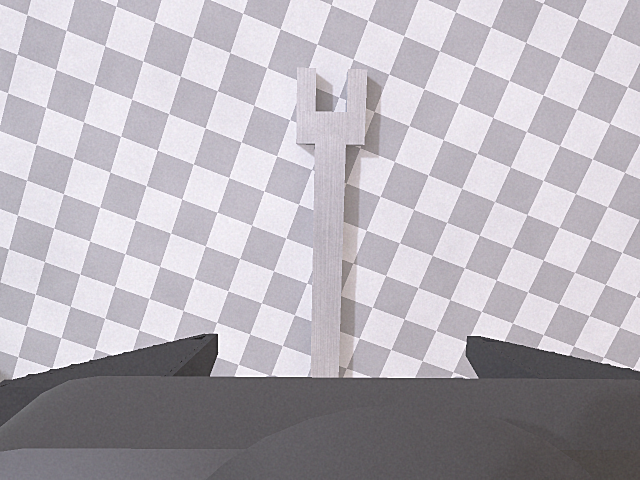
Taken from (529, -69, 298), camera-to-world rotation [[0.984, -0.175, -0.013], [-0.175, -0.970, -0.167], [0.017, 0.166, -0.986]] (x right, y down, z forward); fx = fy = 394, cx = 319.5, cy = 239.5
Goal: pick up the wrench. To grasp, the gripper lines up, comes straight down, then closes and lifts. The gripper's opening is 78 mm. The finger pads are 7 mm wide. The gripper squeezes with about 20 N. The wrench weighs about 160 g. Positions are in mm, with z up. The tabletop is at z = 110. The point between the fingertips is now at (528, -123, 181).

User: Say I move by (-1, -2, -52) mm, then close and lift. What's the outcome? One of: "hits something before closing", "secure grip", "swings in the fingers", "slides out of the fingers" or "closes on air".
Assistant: closes on air

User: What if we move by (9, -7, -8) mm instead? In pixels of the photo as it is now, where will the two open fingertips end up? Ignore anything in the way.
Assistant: (255, 347) and (487, 349)

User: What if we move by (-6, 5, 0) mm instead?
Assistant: (195, 330) and (445, 332)

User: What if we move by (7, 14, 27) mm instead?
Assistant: (205, 330) and (529, 333)

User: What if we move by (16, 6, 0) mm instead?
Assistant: (266, 317) and (515, 319)

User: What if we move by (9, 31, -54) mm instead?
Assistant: (252, 221) and (431, 224)

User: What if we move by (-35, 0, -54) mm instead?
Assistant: (168, 306) and (342, 307)

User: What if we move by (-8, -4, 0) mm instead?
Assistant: (196, 358) and (443, 360)

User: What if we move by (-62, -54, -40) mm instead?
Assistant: (128, 442) and (306, 443)
